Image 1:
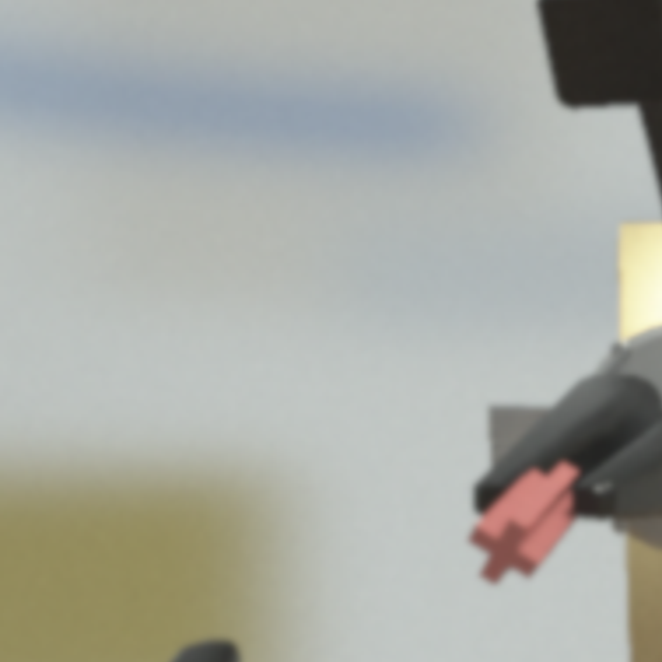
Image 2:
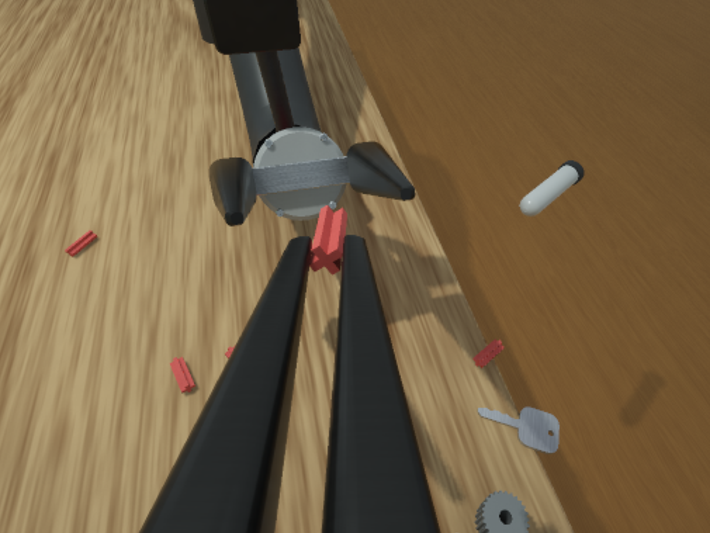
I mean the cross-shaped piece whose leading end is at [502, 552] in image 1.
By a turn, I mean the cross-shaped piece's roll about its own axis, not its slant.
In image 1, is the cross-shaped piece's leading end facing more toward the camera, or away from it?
Toward
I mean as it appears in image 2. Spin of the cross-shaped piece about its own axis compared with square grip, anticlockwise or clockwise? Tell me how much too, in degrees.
Anticlockwise, 31°
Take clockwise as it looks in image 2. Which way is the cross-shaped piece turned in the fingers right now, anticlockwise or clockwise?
Anticlockwise
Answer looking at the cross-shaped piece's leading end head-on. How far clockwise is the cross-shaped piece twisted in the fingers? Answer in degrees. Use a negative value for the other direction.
31
